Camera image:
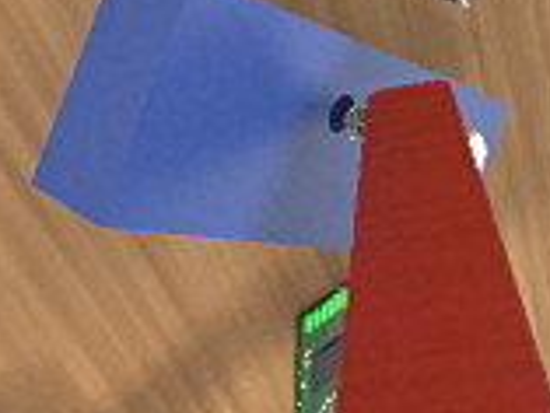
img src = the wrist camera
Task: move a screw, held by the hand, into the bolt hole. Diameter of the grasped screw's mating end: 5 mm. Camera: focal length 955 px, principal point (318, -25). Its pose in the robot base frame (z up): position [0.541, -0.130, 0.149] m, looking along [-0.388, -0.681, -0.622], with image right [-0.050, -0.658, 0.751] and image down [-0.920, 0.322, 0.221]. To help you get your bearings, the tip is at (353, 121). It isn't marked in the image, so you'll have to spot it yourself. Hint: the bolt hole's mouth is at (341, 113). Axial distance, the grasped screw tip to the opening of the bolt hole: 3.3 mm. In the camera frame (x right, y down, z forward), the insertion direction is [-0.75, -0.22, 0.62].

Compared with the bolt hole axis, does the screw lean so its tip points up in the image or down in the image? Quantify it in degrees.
Hard to tell from this view: somewhere between 25 degrees up and 7 degrees down. A closer look or another angle would help.
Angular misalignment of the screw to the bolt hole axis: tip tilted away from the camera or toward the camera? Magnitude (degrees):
Can't tell exactly from this view: probably between 11 degrees toward and 20 degrees away. I'd look again from closer, or from another side.
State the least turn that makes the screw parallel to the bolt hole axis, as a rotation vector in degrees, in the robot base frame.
[0, -3, 0]
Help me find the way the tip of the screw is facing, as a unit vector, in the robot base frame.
[-0.05, 0.01, -1.00]
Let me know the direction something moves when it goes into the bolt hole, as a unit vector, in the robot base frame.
[0.00, 0.00, -1.00]
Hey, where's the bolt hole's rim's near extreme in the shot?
(330, 109)
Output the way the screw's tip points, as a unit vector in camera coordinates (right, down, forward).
[-0.75, -0.17, 0.64]
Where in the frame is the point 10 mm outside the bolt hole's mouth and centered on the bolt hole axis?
(393, 134)
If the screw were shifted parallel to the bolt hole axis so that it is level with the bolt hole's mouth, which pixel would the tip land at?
(337, 114)
